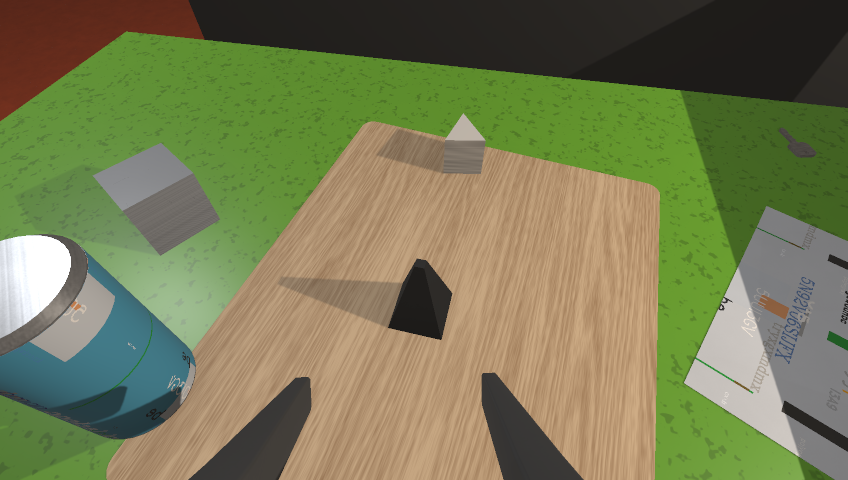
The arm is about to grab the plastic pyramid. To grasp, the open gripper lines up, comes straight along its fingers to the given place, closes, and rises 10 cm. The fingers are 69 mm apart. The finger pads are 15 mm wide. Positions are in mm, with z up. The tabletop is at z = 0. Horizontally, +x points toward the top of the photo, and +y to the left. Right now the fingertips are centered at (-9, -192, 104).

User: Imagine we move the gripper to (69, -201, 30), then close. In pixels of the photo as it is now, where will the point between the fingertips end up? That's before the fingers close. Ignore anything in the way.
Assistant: (421, 309)

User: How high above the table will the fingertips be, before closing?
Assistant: 30 mm

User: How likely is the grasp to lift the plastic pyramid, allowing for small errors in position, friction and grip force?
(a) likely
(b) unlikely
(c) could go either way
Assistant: b

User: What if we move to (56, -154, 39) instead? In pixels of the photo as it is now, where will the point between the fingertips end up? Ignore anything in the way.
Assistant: (346, 320)

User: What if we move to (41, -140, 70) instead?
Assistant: (308, 318)

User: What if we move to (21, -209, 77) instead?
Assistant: (436, 347)

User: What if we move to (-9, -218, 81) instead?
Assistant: (457, 407)
